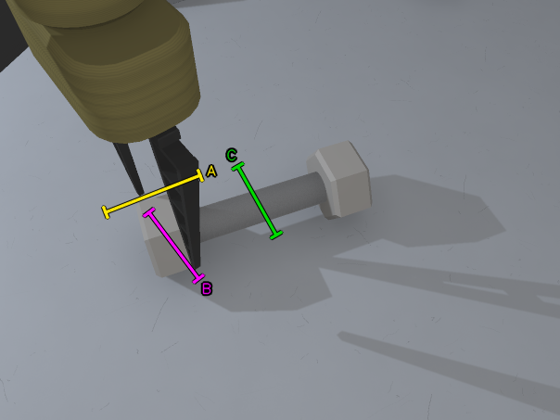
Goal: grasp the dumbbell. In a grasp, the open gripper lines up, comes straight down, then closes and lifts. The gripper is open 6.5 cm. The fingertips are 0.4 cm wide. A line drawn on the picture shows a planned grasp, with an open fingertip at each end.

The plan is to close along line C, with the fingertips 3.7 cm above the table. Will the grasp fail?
Yes.
